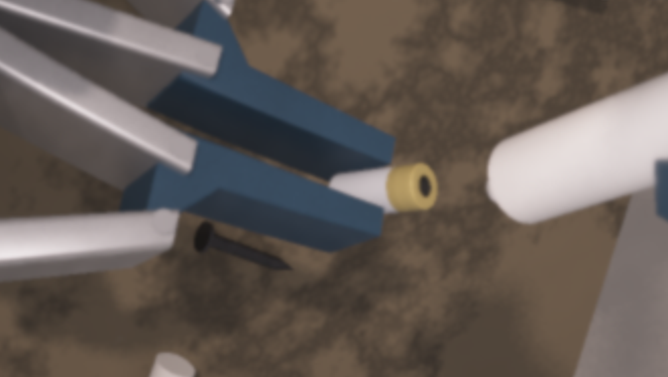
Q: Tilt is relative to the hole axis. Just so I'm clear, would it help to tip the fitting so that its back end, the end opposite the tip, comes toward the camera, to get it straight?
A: No
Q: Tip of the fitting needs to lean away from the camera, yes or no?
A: No
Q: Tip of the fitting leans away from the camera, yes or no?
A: Yes
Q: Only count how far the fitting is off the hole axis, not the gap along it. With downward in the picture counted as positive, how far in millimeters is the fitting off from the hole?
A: +2.1 mm
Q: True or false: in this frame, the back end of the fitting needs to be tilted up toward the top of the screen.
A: False
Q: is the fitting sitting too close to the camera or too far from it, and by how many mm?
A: too close to the camera, 49.3 mm
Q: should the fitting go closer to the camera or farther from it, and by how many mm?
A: farther from the camera, 49.3 mm
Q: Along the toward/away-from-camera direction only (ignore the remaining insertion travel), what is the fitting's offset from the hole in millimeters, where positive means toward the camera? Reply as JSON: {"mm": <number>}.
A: {"mm": 49.3}
